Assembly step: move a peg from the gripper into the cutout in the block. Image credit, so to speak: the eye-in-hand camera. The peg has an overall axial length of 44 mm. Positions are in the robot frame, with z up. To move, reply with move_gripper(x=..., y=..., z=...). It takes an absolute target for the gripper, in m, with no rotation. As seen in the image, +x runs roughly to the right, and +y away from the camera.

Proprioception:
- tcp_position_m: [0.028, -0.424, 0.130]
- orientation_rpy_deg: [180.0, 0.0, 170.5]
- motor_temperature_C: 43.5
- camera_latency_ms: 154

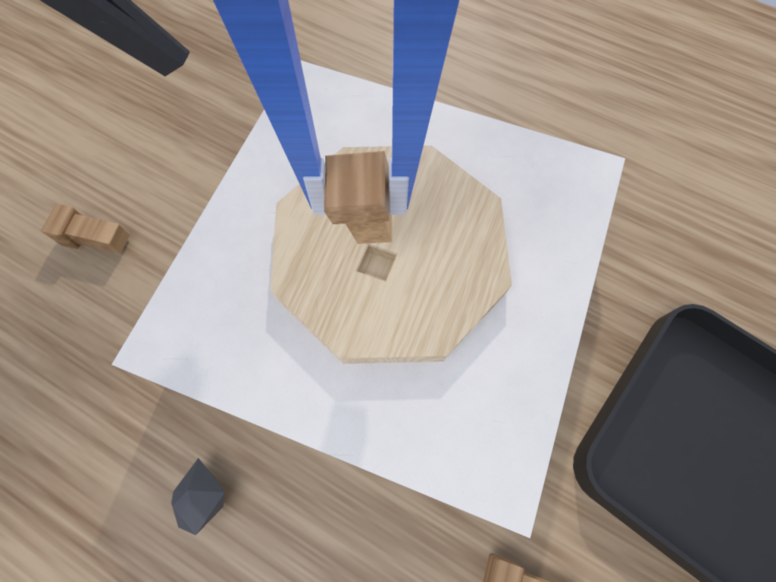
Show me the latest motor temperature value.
43.5 C
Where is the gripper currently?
[0.028, -0.424, 0.130]
